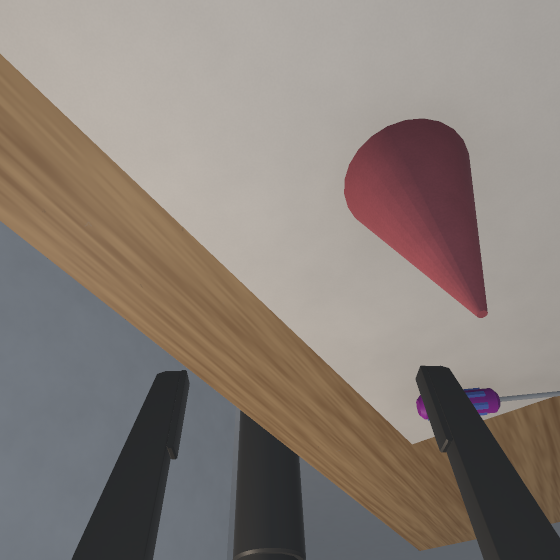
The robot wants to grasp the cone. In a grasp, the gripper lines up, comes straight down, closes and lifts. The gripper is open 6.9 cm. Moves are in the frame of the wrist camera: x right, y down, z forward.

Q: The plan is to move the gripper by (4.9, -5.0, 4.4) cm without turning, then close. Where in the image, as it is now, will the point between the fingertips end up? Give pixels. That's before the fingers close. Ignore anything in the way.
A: (417, 228)

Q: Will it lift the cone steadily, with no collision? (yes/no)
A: yes

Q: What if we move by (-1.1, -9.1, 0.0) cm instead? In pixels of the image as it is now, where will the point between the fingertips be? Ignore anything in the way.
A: (266, 71)

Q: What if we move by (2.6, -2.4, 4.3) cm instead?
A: (361, 289)

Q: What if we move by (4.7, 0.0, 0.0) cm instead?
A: (461, 374)

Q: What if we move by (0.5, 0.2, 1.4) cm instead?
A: (316, 369)

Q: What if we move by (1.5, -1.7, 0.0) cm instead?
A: (353, 317)

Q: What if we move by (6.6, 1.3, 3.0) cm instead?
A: (473, 389)

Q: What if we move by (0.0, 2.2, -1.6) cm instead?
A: (307, 473)

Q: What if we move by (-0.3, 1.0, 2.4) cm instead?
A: (290, 385)
